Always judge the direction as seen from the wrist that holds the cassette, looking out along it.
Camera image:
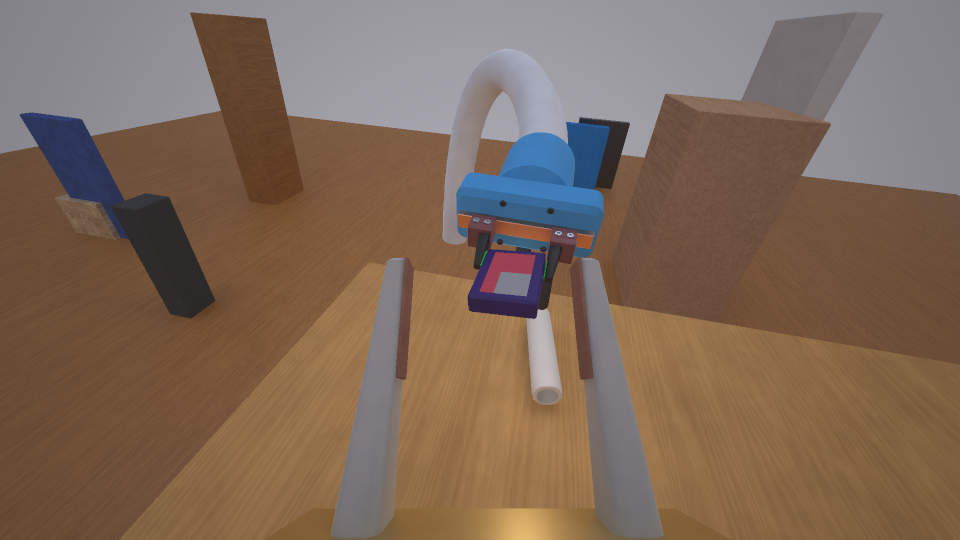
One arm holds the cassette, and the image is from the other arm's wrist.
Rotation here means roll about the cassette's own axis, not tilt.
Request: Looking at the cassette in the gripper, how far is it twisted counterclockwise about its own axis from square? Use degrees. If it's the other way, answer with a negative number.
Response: -7
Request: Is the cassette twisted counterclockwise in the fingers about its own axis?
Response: no
